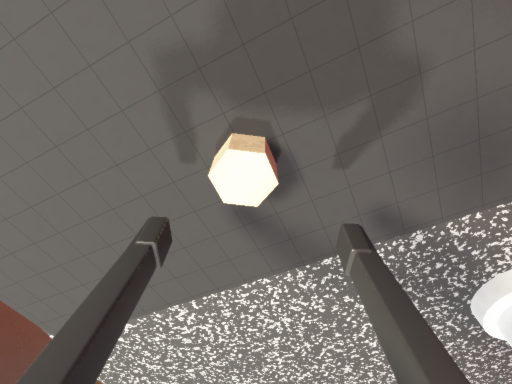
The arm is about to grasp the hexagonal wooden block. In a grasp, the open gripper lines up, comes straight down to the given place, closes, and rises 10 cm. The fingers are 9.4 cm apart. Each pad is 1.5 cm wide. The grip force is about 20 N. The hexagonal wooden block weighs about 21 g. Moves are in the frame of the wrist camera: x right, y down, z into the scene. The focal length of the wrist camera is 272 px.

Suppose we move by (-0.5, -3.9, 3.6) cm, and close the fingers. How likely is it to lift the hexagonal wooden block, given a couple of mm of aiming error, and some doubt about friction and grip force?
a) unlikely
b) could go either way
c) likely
c
